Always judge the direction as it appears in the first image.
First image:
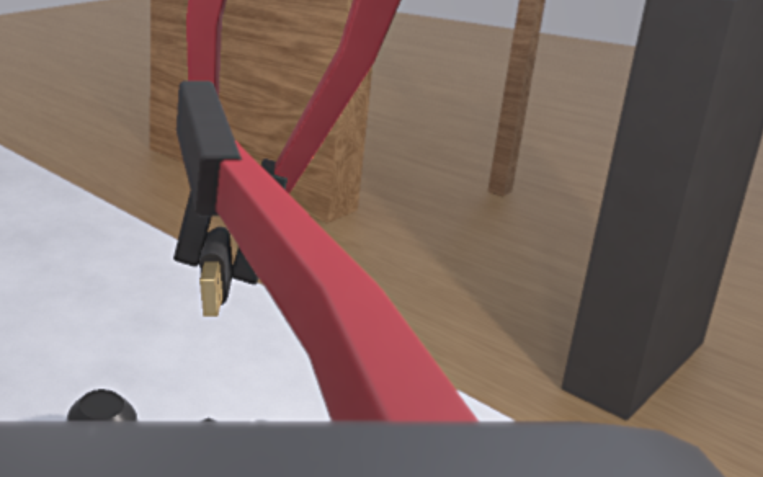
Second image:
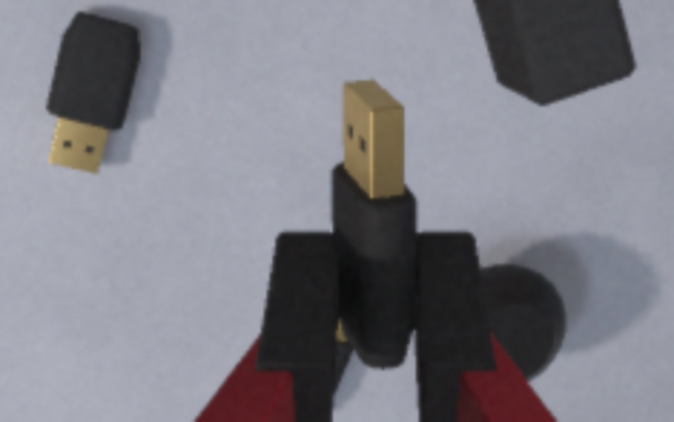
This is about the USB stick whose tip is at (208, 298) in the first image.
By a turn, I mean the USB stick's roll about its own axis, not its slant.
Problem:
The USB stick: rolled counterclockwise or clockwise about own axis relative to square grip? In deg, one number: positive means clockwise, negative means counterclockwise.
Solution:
-19
